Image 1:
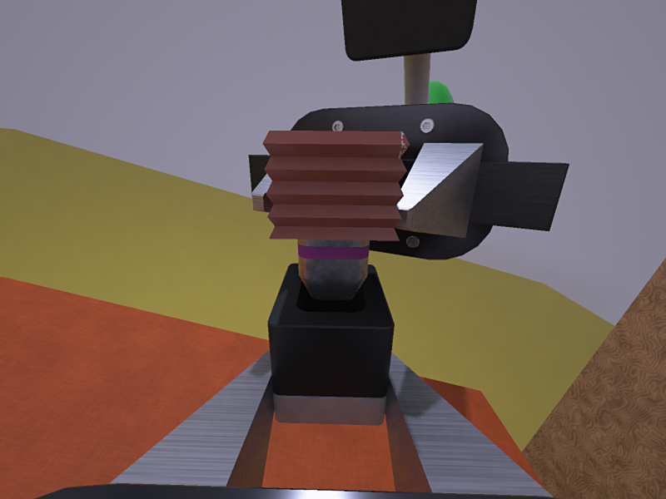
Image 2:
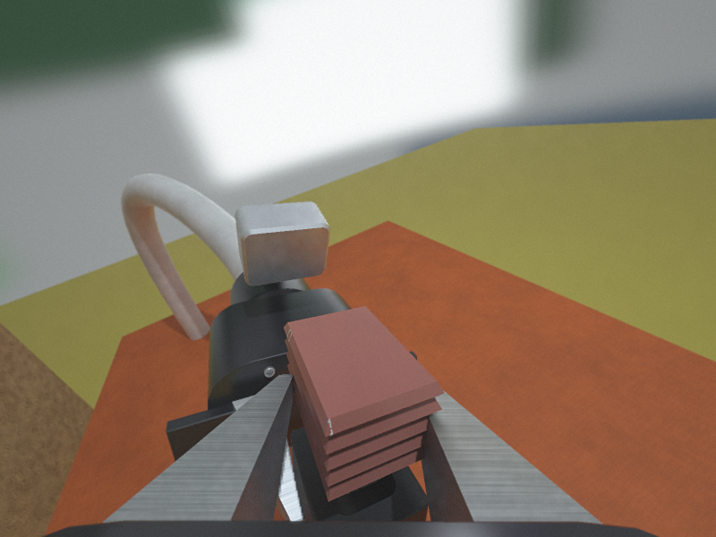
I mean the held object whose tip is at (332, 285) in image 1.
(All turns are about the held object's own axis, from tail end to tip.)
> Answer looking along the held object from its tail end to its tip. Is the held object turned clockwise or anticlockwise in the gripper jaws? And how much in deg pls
23° anticlockwise

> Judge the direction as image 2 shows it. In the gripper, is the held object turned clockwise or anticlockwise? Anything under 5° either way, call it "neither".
Anticlockwise

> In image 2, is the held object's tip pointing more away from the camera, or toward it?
Away

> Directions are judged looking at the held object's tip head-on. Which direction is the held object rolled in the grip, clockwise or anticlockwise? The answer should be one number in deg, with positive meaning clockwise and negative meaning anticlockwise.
+23

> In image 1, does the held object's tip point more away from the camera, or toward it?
Away
